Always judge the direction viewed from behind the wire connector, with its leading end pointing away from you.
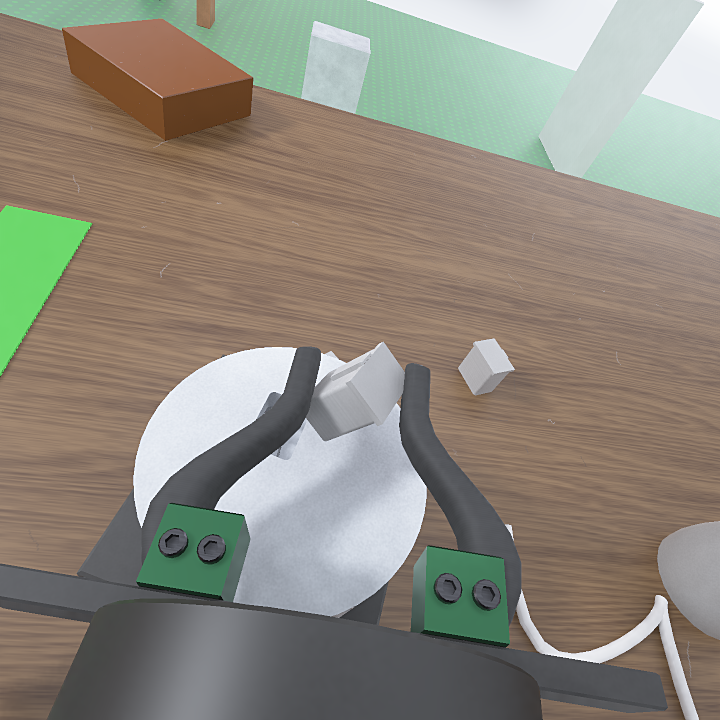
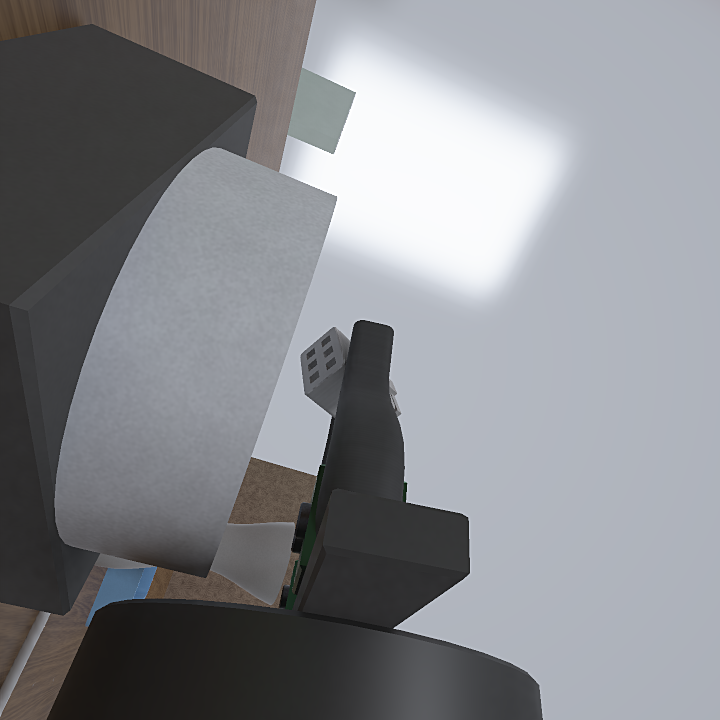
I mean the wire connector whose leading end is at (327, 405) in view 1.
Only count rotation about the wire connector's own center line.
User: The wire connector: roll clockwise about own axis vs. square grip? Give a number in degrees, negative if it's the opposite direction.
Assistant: 25.8
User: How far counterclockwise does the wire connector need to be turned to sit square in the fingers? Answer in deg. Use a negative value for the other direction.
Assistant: 25.8
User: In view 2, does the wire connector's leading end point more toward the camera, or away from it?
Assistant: toward
